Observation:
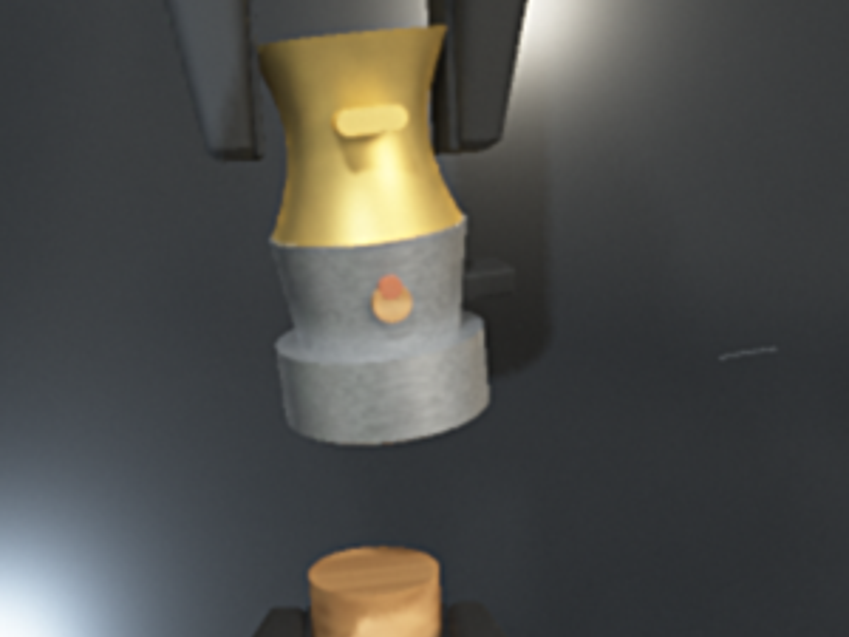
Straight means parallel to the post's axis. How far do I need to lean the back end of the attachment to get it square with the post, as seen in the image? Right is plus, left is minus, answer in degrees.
4°
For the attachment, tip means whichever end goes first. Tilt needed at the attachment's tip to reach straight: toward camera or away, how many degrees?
Toward, 7°
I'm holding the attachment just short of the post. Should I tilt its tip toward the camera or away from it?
Toward the camera.
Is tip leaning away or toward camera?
away
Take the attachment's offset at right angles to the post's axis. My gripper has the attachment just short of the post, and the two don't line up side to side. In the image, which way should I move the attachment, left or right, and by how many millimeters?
Left, 4 mm
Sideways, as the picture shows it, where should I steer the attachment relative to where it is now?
Further left
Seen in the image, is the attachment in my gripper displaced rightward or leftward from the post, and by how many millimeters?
Rightward, 4 mm
